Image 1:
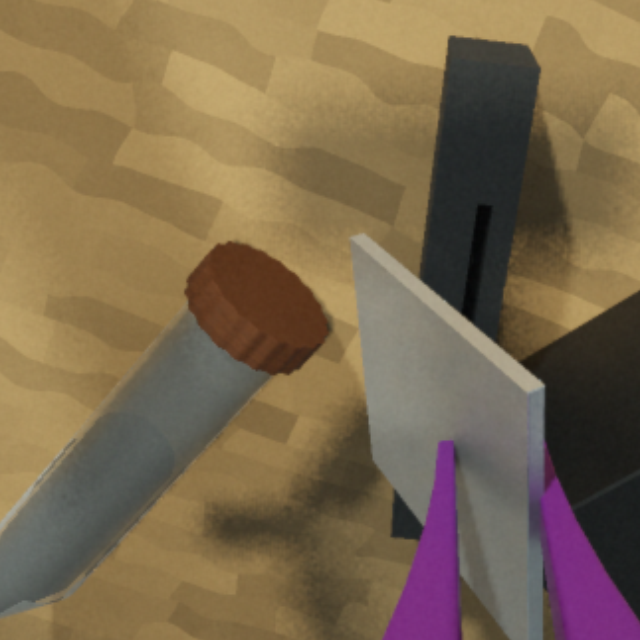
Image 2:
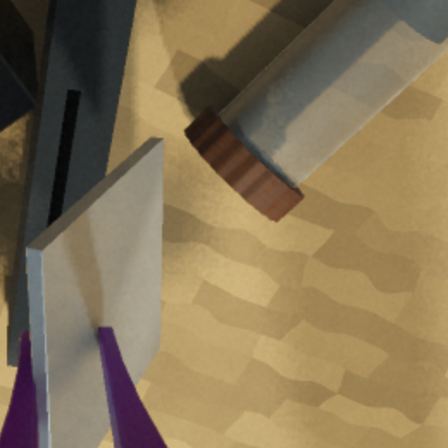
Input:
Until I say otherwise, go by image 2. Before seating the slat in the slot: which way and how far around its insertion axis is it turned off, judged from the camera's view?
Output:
counterclockwise 10°
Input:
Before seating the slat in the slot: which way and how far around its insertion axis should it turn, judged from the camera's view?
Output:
clockwise 10°
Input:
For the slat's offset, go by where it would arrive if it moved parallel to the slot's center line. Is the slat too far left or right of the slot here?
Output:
right
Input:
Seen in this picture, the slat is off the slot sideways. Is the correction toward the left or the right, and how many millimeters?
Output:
Toward the left, 19.3 mm
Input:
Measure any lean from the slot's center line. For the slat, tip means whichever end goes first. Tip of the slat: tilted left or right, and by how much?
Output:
Right by 28°
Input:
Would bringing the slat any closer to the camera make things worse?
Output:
No
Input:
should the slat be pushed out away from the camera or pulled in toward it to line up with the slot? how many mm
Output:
pulled in toward the camera, 8.5 mm
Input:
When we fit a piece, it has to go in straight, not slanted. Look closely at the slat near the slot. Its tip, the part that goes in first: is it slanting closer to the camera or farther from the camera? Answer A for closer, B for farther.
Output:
B
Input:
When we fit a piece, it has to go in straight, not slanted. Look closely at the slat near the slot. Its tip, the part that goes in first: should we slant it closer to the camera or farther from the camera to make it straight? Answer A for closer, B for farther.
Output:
A
